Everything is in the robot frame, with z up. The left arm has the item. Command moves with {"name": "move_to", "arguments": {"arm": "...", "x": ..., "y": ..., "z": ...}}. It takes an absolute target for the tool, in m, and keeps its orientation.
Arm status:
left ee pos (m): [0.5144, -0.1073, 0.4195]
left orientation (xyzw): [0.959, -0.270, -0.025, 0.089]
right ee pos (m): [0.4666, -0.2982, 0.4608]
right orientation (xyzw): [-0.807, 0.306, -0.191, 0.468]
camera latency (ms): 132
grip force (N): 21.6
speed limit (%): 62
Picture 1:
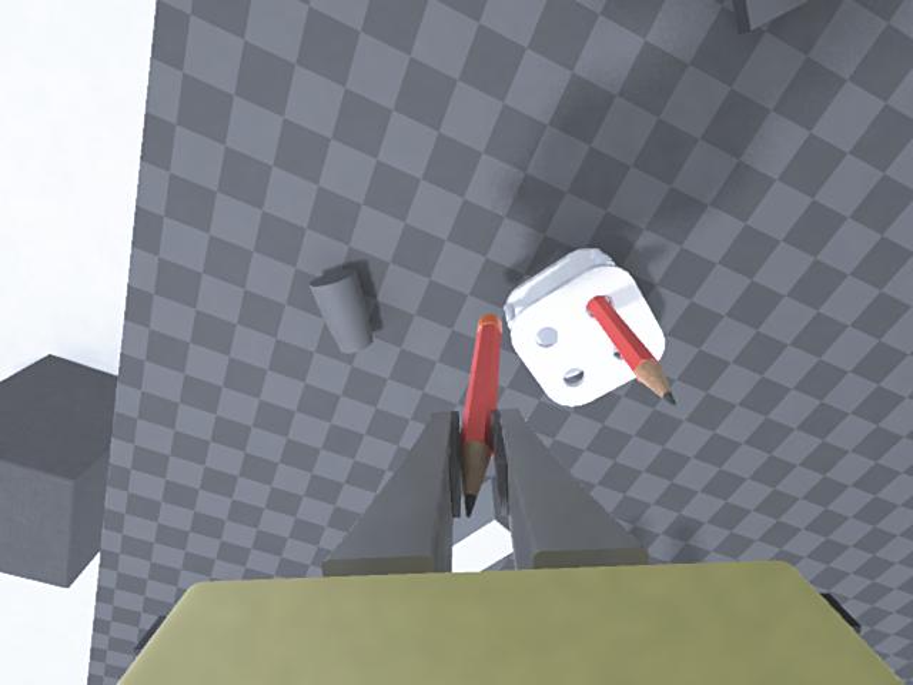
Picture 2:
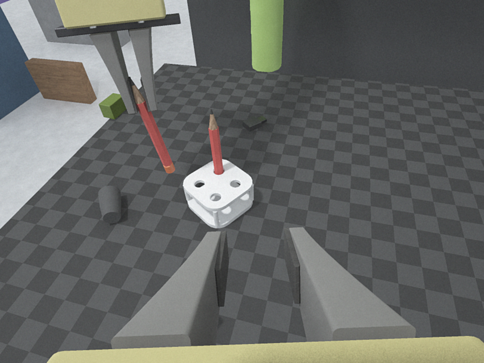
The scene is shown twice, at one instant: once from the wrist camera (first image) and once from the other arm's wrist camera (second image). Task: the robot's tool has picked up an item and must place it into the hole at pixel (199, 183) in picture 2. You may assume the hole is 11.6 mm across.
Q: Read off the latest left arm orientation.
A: [0.959, -0.270, -0.025, 0.089]
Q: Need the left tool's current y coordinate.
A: -0.1073
